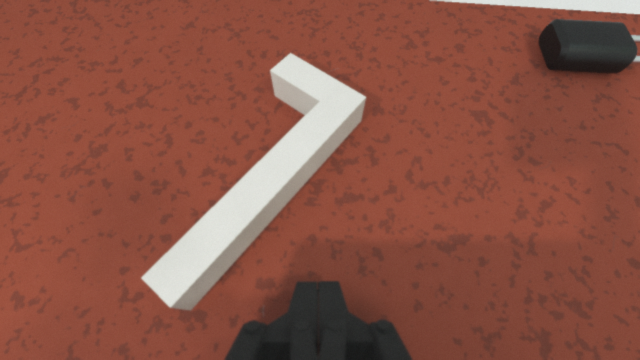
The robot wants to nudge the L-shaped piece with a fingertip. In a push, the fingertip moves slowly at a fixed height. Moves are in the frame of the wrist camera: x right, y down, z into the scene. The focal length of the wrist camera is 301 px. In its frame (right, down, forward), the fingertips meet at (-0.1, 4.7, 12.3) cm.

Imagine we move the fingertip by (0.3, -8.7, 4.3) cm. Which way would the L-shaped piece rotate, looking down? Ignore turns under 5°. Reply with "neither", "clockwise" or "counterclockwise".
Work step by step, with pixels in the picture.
The push goes from (318, 295) to (324, 108).
In the picture, it goes mostly up.
The center of mass is at (281, 160).
The push's line passes right of the center of mass.
Pushing up, right of the center of mass, turns it counterclockwise.
Answer: counterclockwise
